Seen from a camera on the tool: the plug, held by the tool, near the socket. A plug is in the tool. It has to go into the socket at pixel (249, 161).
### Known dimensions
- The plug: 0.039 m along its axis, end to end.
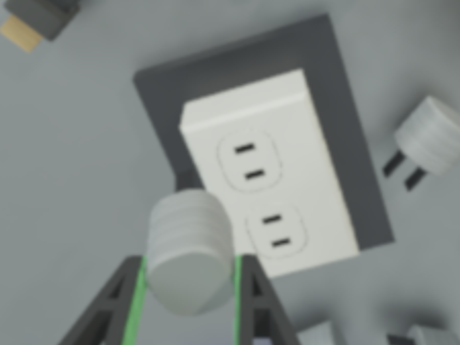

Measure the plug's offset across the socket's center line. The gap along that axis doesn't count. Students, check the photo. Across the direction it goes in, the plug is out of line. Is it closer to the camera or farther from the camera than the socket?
Closer

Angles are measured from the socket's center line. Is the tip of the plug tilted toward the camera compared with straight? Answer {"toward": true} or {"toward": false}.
{"toward": true}

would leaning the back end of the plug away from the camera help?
no

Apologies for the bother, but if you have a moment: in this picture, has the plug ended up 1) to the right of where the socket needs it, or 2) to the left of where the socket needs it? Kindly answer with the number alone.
2

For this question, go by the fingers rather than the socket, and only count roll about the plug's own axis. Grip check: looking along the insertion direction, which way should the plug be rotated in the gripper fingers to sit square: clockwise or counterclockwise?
Clockwise

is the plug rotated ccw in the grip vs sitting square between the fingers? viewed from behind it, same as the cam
yes

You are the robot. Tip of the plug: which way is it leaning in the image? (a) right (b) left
b
